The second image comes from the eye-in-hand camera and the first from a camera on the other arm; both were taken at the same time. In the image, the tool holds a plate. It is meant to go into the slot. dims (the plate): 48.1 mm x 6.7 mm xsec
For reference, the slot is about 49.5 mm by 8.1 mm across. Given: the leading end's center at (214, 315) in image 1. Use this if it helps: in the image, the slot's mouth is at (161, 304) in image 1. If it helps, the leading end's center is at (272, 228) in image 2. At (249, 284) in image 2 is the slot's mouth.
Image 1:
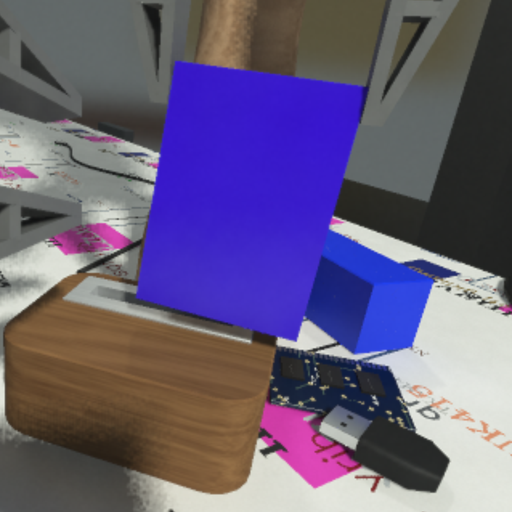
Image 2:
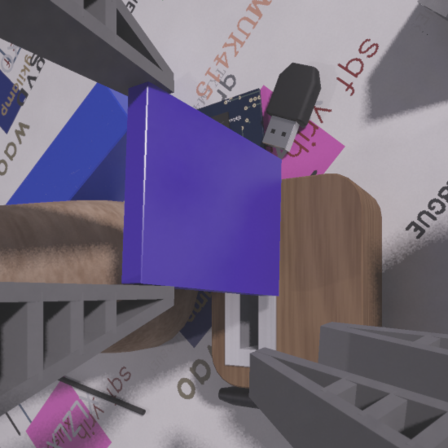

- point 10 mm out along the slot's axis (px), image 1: (164, 277)
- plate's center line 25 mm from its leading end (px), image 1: (232, 235)
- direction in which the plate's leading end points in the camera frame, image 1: [-0.15, 0.94, 0.32]
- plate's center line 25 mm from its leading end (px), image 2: (233, 215)
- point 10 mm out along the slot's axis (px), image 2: (236, 283)
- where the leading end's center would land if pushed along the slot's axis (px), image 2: (279, 230)
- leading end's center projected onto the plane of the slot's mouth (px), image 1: (211, 334)

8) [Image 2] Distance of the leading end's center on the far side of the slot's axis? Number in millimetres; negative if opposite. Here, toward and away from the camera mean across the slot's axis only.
-8.9

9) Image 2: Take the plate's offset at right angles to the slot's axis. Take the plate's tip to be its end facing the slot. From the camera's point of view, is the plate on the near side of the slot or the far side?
The near side.

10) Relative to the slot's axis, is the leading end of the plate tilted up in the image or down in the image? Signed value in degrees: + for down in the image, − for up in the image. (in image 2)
+2

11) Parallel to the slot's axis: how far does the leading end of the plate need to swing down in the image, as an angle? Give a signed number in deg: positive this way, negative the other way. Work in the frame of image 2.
-2

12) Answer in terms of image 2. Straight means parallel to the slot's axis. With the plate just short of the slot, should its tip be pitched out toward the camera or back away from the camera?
Back away from the camera

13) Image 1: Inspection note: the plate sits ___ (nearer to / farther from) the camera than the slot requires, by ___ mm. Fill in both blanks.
Nearer to, 15.8 mm

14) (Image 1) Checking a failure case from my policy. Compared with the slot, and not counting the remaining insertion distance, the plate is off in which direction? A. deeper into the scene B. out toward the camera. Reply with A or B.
B
